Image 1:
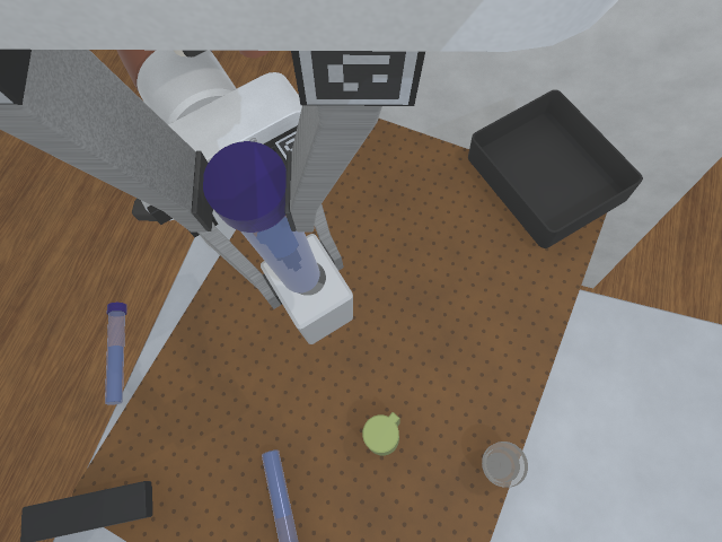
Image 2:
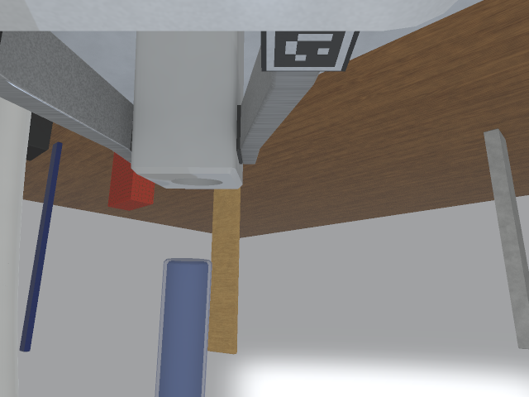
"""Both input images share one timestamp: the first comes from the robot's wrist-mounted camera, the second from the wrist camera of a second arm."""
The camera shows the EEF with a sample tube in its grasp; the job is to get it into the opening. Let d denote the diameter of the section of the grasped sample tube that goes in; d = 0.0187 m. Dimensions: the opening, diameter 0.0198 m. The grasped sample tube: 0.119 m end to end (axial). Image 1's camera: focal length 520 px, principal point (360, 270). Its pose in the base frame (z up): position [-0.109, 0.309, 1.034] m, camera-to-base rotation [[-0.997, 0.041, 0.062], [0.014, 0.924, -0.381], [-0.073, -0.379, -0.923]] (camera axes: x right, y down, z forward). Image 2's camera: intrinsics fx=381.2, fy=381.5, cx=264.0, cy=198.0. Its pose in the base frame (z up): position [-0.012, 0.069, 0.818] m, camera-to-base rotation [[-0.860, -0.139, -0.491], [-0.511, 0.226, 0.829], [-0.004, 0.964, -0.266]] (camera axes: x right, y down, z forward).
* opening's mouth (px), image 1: (307, 277)
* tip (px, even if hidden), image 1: (300, 274)
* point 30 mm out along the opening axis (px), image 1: (302, 263)
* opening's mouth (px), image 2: (197, 182)
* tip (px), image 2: (188, 259)
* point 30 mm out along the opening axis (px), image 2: (195, 260)
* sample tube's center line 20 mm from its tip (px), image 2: (185, 311)
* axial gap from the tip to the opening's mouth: 30 mm
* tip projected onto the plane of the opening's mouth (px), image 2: (190, 183)
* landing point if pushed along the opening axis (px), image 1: (306, 287)
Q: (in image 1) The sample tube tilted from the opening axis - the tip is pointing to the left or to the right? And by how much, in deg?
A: 1° right
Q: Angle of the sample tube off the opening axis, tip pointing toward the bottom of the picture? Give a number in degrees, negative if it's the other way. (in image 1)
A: -2
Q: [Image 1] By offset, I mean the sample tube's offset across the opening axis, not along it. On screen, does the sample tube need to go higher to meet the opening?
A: Yes
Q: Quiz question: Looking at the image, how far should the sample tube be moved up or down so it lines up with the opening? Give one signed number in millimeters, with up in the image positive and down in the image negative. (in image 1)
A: +6 mm
